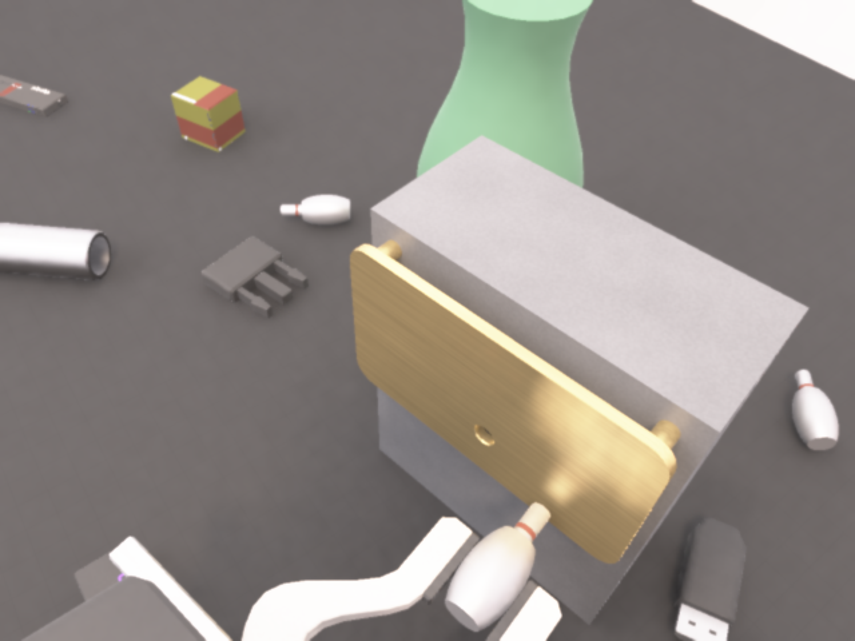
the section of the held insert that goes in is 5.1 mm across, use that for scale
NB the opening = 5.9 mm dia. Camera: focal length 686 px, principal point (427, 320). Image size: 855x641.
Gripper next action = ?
Swing the held insert's back end 3° left, pivoting on its tip. Move the held insert 22.0 mm left and 3.8 mm toward the camera. Then slide it straight in.

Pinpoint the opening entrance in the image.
(483, 435)

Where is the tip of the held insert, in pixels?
(541, 510)

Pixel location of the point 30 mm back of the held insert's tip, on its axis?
(466, 609)

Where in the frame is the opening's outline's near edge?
(487, 430)

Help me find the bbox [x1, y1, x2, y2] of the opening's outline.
[474, 425, 493, 444]

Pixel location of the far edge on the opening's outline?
(480, 439)

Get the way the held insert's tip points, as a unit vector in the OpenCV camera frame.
[0.63, -0.58, 0.51]

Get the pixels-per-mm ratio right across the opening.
4.1

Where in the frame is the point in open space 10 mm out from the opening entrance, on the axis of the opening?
(457, 462)

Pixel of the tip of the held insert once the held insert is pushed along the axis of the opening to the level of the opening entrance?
(546, 504)

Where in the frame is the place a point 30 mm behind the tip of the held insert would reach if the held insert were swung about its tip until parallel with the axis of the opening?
(461, 604)
